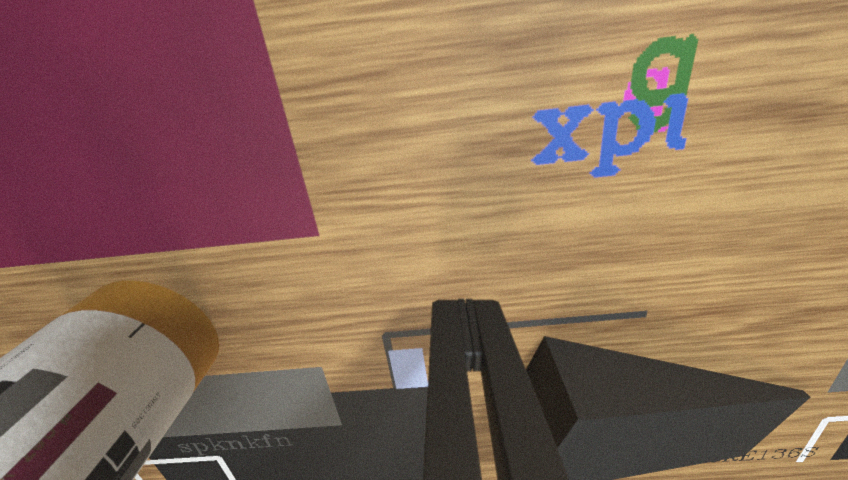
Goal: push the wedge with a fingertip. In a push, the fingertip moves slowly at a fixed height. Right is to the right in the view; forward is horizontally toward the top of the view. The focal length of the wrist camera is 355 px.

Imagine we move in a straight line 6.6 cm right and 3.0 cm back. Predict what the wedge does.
It slides along with almost no turn.

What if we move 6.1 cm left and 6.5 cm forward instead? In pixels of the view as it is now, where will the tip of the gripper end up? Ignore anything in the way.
(174, 41)

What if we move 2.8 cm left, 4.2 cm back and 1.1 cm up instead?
(370, 434)
